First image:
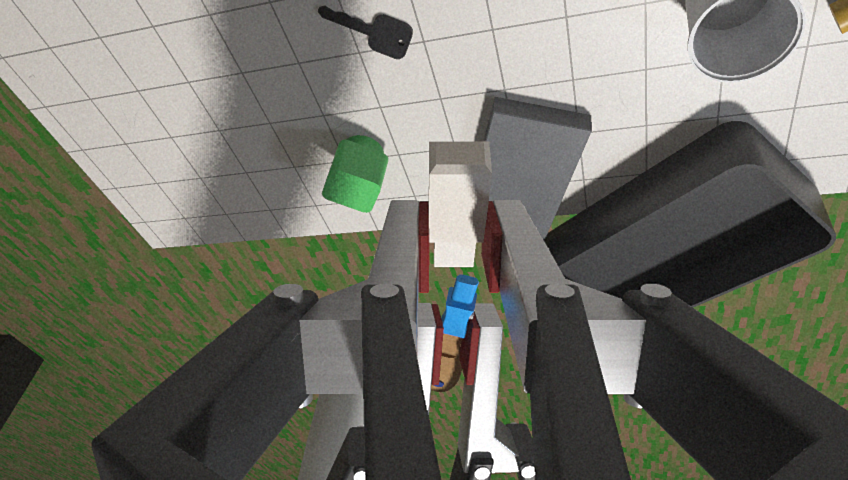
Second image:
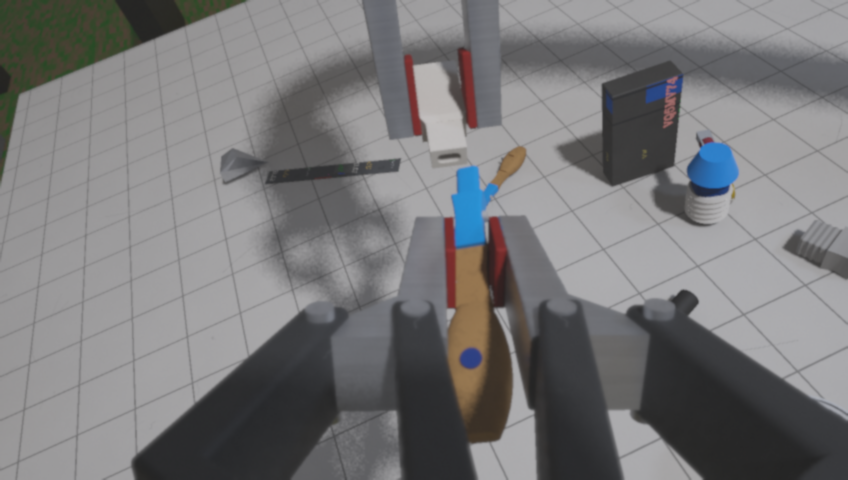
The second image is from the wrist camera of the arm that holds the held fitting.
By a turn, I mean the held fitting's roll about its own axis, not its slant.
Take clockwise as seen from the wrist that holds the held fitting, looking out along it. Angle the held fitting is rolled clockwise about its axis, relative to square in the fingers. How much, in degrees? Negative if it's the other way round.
-15

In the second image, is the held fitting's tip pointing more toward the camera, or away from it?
Away

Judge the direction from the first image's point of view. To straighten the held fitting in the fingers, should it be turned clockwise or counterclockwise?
Counterclockwise

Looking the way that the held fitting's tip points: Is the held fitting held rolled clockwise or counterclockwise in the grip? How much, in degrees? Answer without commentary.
Counterclockwise, 15°
